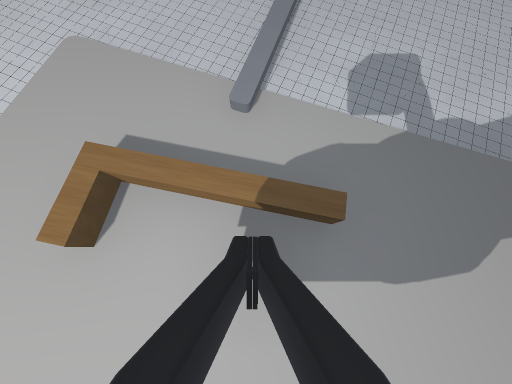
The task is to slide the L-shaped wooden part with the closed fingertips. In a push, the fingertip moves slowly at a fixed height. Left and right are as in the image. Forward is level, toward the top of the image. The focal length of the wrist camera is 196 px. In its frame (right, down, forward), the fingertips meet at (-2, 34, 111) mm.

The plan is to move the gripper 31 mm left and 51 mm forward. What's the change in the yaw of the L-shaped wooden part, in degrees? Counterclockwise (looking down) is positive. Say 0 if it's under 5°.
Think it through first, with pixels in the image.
The push goes from (252, 251) to (204, 167).
In the image, it goes mostly up.
The center of mass is at (185, 188).
The push's line passes right of the center of mass.
Pushing up, right of the center of mass, turns it counterclockwise.
Answer: 20
